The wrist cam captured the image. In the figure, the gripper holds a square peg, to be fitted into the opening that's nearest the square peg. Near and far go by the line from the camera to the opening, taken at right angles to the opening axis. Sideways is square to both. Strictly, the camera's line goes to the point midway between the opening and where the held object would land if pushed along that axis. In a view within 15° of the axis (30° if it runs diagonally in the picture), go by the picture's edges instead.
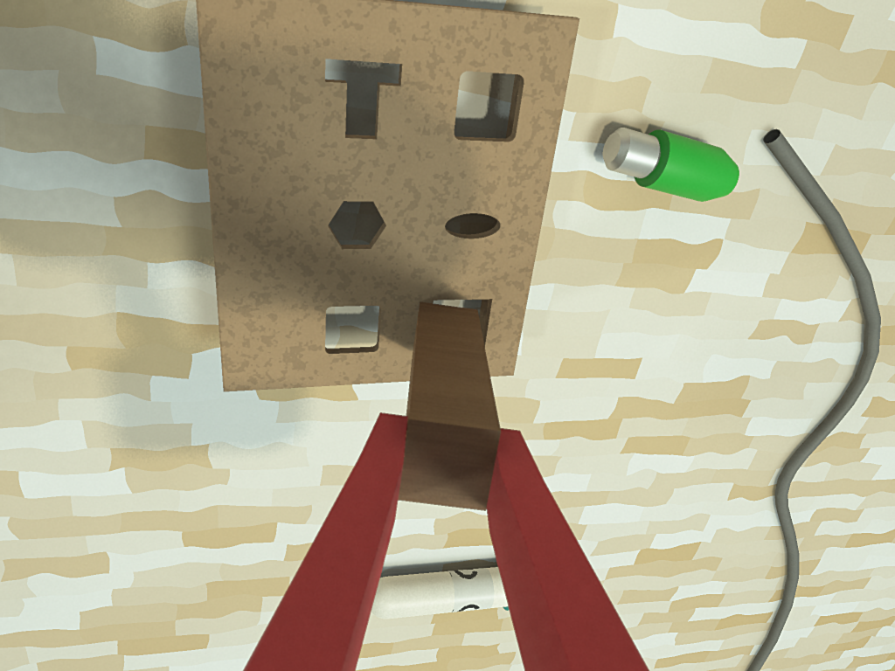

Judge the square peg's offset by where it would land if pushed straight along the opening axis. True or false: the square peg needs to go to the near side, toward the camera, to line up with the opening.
False
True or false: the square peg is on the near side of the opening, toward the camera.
True
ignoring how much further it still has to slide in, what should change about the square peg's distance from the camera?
make it farther
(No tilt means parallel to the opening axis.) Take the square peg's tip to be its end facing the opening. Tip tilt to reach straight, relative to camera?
18.0° toward the camera.
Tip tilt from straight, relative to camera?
18.0° away from the camera.
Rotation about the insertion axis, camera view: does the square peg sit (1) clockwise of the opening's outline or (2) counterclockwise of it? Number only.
1
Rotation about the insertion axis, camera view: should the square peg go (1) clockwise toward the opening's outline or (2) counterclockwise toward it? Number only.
2
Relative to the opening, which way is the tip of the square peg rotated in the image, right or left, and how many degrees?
Right, 6.9 degrees
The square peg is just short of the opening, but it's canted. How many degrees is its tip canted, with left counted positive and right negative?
-6.9°
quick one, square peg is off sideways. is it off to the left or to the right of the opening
to the left
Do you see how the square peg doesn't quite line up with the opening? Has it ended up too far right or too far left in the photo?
It's ended up too far left.
